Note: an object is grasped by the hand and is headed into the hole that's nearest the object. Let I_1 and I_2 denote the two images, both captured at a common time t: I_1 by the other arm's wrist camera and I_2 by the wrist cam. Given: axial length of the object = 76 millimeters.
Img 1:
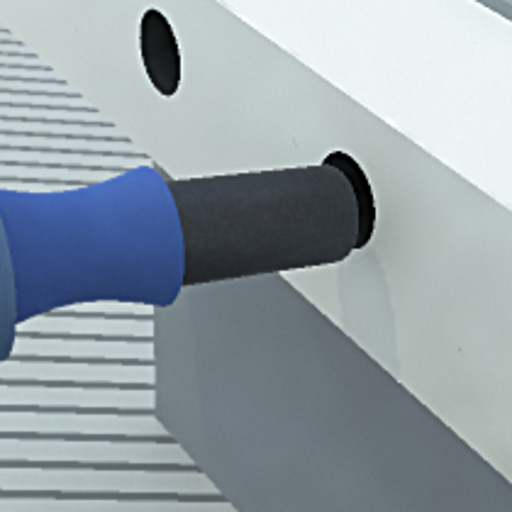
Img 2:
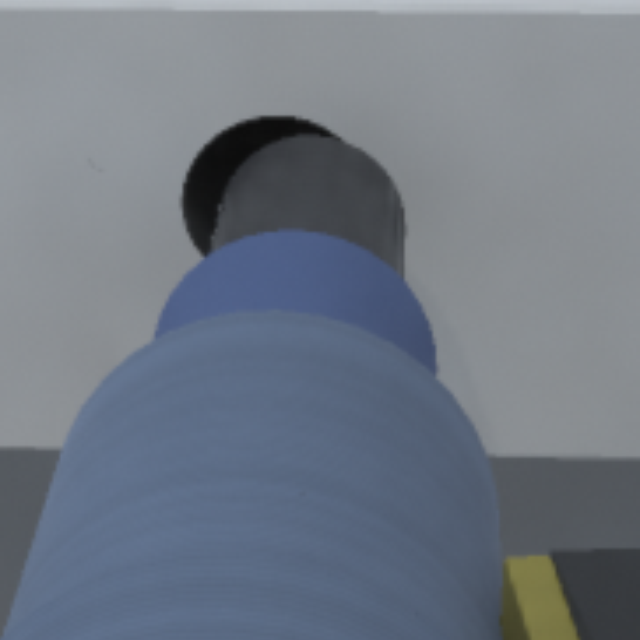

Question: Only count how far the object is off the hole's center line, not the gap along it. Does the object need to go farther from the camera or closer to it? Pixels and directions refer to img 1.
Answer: Farther from the camera, by 1.6 mm.
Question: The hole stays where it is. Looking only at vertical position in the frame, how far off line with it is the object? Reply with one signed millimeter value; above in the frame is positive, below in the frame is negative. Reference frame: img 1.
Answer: -0.9 mm
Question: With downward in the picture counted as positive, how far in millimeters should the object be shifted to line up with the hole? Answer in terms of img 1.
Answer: -0.9 mm
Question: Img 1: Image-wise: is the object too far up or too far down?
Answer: Too far down
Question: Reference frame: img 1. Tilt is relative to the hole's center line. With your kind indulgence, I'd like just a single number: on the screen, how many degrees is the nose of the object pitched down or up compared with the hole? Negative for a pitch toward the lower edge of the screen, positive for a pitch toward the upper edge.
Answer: -7°
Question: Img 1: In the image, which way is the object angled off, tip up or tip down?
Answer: Tip down
